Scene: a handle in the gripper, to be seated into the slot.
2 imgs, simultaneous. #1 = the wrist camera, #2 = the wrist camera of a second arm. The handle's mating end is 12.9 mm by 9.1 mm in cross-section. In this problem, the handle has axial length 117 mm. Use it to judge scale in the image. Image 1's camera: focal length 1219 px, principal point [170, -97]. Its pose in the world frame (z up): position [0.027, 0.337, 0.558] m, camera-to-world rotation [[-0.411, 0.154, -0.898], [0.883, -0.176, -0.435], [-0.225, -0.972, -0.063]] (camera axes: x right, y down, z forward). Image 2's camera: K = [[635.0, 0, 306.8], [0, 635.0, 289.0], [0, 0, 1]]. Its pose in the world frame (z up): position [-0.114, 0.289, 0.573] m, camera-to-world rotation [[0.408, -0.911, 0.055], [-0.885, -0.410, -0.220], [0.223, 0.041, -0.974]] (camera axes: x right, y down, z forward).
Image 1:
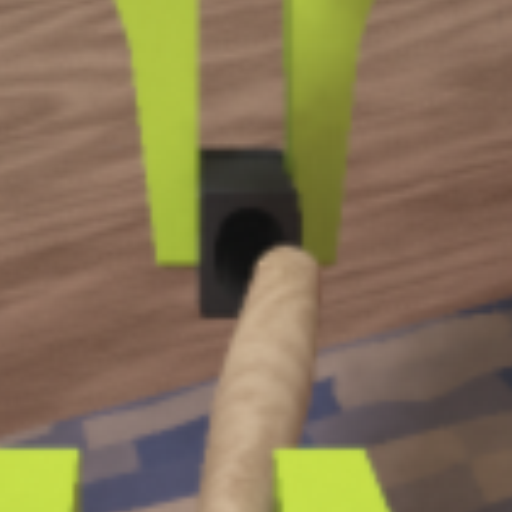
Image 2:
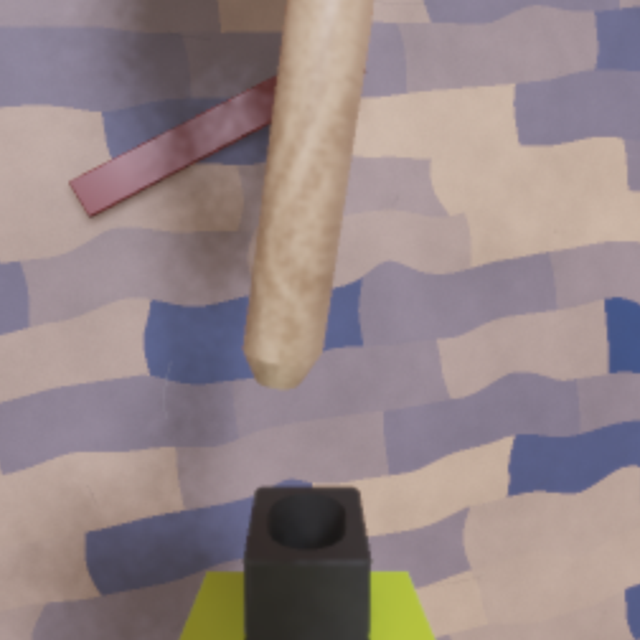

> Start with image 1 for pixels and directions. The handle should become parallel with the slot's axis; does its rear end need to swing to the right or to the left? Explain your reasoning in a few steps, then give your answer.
Leading end at [285, 287]
50 mm back along its center line: [258, 413]
If it were straight, that would be at [332, 421]
The difference has a component of 72.8 px to the left
At about 10.43 px/mm, that's 72.8 / 10.43 = 7.0 mm
Its rear end leans asin(7.0 / 50) = 8° that way, so its leading end points to the right
So: right
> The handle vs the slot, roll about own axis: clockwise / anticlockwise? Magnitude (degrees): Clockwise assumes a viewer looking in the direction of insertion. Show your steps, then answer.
Across its leading end, its midline runs from [266, 281] to [304, 294]
Matched to the slot, that would run from [265, 287] to [305, 288]
So it's rolled about 17° clockwise
So: 17 degrees clockwise
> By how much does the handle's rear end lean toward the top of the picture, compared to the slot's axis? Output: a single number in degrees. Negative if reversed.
1
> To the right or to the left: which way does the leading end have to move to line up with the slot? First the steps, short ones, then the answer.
Leading end at [285, 287], slot at [250, 255]
Gap along the axis ≈ 19.7 mm
Pushed straight in, it lands at [273, 254]
Its miss has a component of 23.6 px to the right
Scale that way ≈ 6.55 px/mm
Offset = 23.6 / 6.55 = 3.6 mm
So: left
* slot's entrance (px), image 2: [307, 519]
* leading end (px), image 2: [279, 379]
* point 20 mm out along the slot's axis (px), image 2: [307, 377]
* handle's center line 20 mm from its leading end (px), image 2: [300, 227]
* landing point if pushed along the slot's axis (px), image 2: [280, 519]
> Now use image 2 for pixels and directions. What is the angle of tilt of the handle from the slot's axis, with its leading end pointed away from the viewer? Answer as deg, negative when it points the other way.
1
